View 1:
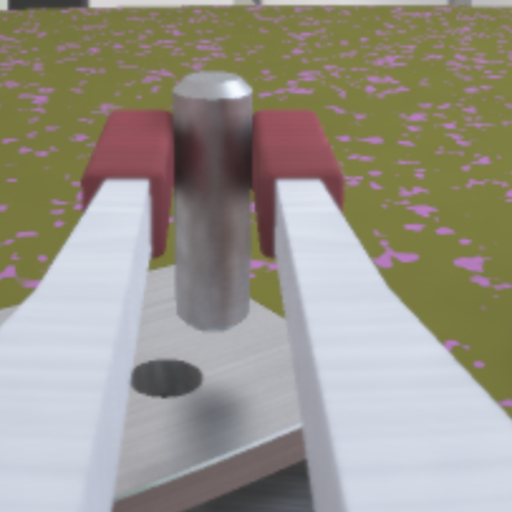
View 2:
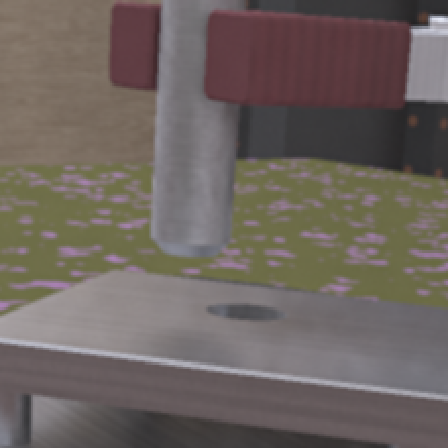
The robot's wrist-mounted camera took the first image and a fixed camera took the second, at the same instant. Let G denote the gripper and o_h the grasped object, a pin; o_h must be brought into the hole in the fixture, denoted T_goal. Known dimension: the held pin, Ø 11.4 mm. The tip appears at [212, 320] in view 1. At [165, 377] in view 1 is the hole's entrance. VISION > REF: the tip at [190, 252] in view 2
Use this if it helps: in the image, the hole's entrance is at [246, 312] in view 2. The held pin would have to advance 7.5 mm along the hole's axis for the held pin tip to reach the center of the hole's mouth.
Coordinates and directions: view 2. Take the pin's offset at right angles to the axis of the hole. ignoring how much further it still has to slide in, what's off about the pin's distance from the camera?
it's too far
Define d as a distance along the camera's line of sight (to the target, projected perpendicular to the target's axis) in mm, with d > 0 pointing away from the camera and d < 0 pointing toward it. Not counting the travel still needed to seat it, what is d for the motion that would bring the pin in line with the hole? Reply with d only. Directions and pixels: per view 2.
-2
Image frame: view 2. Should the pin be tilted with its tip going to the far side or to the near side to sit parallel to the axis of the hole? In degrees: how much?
0 degrees
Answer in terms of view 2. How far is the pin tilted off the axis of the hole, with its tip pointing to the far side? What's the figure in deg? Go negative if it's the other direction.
0
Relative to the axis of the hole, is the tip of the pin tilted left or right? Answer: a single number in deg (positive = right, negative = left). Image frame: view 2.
0
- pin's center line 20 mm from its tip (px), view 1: [212, 200]
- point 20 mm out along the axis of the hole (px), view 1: [162, 260]
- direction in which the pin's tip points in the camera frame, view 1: [0.00, 0.96, 0.28]
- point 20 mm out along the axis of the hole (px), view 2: [256, 168]
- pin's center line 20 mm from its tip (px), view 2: [198, 106]
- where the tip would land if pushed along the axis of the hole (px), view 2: [186, 304]
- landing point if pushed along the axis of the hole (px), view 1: [212, 362]
